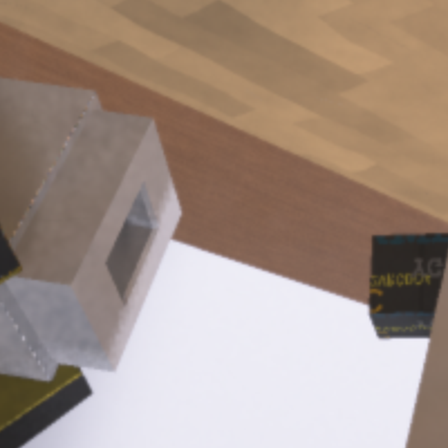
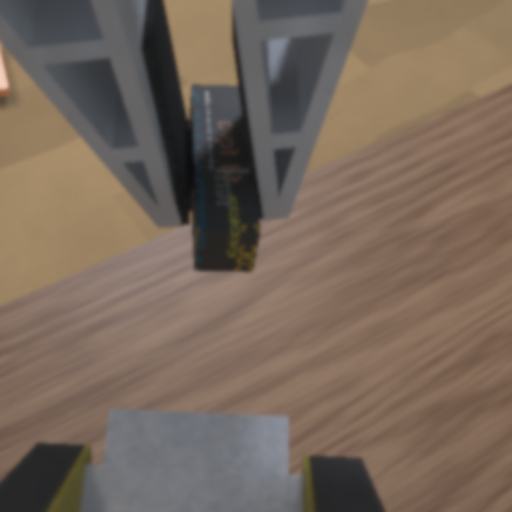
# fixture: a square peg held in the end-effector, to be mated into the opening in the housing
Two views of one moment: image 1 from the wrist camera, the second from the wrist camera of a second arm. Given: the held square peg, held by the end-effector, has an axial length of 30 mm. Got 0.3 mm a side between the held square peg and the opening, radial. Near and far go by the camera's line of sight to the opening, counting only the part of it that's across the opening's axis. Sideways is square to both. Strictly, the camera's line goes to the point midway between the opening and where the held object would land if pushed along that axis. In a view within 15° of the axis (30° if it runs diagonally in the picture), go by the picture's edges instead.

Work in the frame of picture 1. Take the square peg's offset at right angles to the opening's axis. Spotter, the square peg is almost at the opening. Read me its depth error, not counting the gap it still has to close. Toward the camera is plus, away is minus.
-1.3 mm

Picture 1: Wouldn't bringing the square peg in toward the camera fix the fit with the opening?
Yes

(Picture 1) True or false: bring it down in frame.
False

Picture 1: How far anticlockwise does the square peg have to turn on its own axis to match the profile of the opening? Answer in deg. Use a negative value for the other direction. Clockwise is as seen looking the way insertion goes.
-7.4

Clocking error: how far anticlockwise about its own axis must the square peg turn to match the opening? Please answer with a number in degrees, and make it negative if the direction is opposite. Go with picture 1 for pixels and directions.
-7.4

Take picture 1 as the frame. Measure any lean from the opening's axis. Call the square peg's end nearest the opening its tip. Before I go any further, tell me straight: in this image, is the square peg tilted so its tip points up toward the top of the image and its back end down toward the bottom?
No

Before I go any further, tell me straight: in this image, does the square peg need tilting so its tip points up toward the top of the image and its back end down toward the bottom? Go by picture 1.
Yes

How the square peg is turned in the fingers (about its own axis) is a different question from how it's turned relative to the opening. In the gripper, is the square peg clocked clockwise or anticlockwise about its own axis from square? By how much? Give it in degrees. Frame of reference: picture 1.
12.4 degrees anticlockwise
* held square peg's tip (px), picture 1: [375, 287]
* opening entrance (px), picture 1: [134, 243]
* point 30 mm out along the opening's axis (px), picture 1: [395, 283]
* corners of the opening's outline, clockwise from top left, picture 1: [142, 187], [157, 228], [125, 301], [108, 260]
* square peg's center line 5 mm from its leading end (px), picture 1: [419, 285]
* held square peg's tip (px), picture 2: [226, 252]
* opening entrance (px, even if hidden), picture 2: [203, 444]
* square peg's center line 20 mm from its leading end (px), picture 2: [219, 151]
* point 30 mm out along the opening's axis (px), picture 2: [216, 238]
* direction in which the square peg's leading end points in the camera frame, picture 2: [0.01, 0.79, -0.61]
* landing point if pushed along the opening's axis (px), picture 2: [215, 444]
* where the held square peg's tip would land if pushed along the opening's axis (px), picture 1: [136, 250]

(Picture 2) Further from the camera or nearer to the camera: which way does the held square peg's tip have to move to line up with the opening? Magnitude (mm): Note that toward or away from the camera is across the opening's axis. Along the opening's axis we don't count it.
0.1 mm further

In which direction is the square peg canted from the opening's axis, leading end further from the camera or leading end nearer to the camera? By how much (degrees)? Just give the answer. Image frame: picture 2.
8.1 degrees nearer

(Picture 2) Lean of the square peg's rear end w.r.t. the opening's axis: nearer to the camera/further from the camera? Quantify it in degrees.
8.1 degrees further
